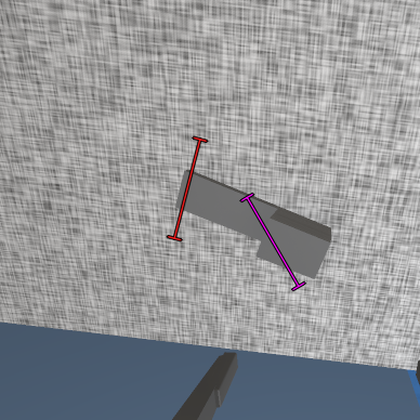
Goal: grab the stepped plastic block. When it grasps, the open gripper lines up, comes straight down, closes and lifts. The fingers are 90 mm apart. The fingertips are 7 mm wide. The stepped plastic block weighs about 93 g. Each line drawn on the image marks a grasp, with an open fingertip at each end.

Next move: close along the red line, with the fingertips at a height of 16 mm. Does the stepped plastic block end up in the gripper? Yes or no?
No
